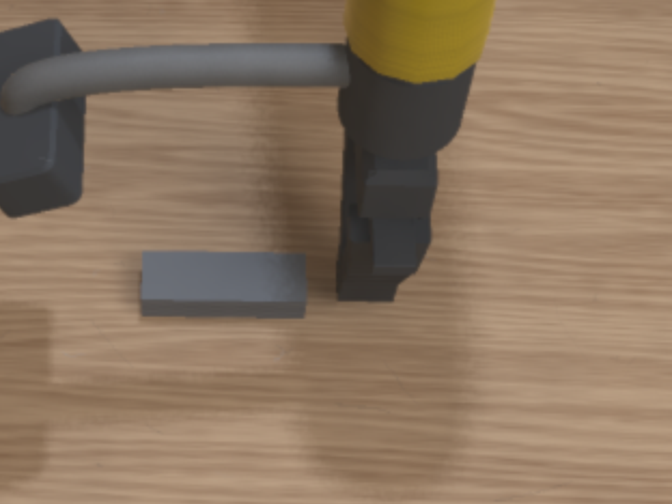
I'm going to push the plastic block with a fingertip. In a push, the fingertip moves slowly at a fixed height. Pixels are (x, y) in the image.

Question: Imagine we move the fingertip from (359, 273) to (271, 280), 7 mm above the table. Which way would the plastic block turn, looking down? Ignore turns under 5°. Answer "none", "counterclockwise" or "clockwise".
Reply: none

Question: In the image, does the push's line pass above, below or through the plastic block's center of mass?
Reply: Through it

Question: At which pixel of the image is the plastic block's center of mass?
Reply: (223, 284)
